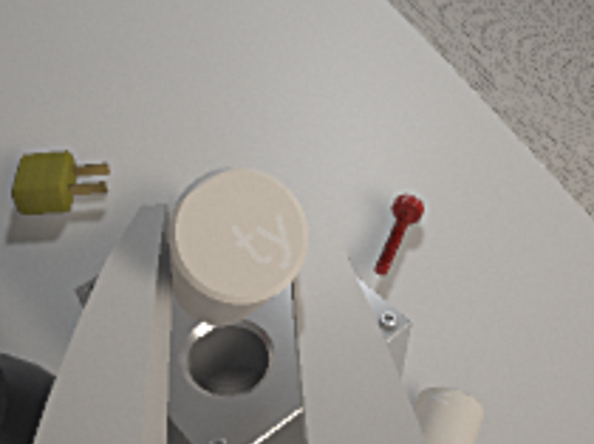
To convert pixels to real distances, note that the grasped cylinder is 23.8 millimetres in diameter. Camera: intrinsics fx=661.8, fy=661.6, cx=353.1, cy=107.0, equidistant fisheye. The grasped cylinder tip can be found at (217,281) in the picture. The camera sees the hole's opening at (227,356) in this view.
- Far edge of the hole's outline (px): (219,323)
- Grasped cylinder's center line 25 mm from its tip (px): (223,267)
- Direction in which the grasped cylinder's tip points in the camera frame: [-0.25, 0.38, 0.89]
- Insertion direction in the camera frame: [-0.03, 0.79, 0.62]
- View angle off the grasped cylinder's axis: 8 deg
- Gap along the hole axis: 42 mm
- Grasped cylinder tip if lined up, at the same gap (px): (209,275)
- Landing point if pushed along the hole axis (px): (234,361)
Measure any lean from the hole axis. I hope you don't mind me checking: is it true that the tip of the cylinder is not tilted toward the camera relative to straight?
Yes
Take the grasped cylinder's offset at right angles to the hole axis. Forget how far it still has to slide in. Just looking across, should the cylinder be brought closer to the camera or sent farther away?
farther away
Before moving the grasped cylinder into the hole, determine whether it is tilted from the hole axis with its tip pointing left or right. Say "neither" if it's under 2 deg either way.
Left
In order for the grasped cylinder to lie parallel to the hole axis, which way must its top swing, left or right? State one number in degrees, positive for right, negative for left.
-4
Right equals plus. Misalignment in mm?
2 mm
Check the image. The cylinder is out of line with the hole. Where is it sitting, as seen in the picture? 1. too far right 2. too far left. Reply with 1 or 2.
1
